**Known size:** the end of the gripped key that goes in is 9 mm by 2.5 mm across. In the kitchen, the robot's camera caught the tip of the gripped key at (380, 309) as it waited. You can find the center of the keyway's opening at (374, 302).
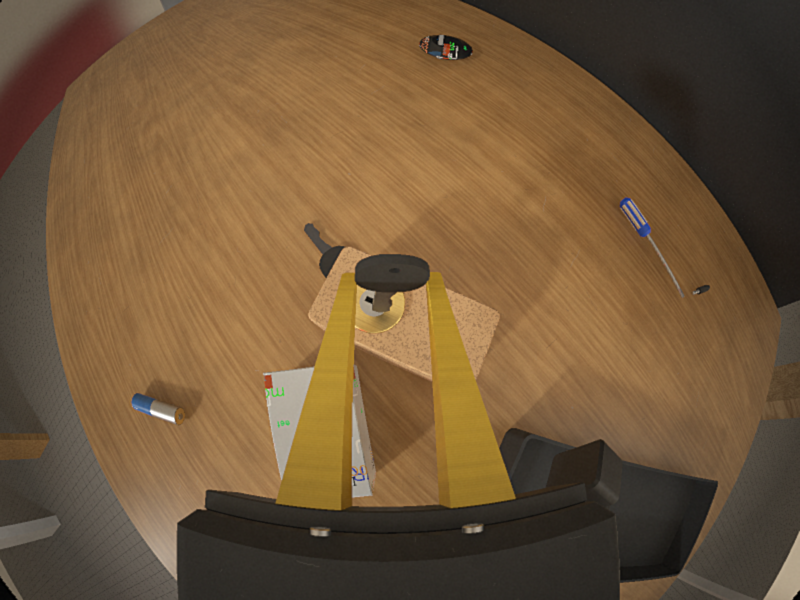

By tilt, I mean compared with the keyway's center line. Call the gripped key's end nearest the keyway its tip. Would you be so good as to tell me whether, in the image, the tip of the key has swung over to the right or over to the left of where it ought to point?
It has swung 7° over to the left.

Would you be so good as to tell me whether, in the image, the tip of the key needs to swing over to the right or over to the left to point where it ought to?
It needs to swing 7° over to the right.

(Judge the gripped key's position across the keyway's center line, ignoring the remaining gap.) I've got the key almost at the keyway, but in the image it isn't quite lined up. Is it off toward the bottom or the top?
bottom

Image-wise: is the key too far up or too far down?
Too far down

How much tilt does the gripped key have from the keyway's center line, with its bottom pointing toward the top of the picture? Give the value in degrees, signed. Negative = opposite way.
-4

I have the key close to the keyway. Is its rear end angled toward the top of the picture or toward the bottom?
Top

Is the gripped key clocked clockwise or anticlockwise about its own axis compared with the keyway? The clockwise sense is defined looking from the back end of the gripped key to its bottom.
anticlockwise

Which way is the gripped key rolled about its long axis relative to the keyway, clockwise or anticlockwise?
anticlockwise
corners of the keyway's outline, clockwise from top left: (367, 295), (383, 303), (381, 308), (364, 300)
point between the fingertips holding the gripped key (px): (391, 275)
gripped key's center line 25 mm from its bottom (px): (386, 292)
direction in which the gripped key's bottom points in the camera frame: [-0.16, 0.35, 0.92]
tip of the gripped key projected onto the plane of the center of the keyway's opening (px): (381, 313)
